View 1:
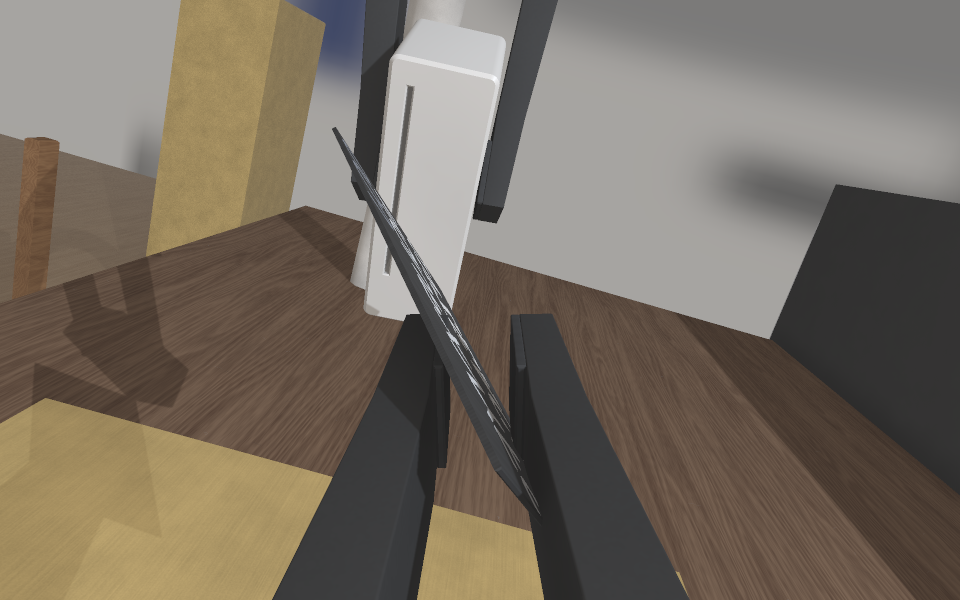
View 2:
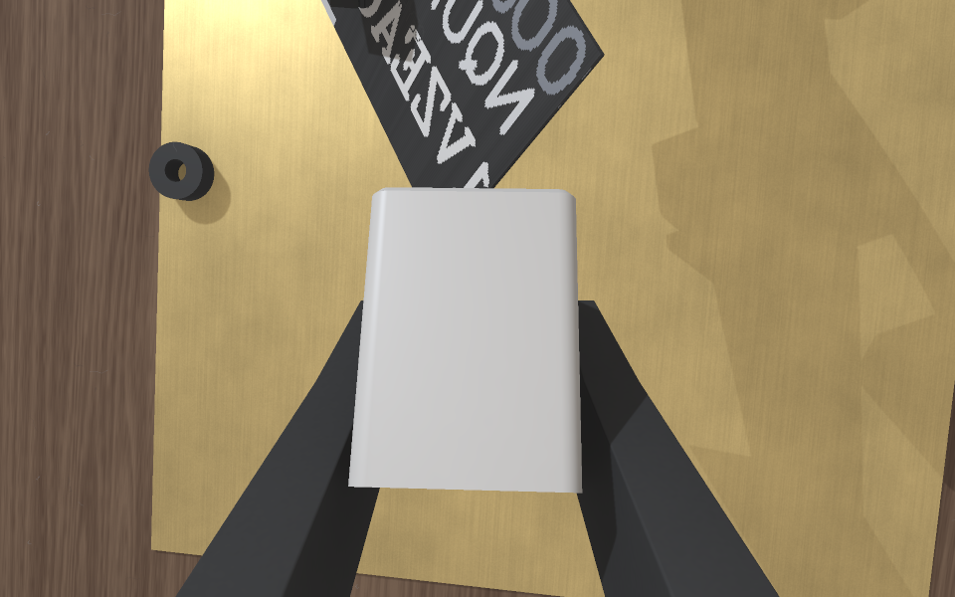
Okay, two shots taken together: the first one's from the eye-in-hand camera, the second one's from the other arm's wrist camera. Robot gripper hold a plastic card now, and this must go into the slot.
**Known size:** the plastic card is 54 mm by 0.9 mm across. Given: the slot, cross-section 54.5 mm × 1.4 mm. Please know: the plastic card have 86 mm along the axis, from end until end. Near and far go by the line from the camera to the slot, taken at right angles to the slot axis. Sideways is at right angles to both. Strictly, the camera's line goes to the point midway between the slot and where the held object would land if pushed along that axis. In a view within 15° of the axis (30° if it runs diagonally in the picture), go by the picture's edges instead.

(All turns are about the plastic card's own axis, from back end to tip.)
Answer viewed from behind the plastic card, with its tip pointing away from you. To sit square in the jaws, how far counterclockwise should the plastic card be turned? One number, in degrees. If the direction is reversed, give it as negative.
-22
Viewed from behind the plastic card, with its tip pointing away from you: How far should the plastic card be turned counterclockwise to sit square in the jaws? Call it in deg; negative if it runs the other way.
-22
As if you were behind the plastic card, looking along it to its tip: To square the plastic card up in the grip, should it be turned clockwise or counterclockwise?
Clockwise
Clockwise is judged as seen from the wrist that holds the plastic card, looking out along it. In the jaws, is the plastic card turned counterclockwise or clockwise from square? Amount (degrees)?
Counterclockwise, 22 degrees
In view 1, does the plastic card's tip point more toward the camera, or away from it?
Away
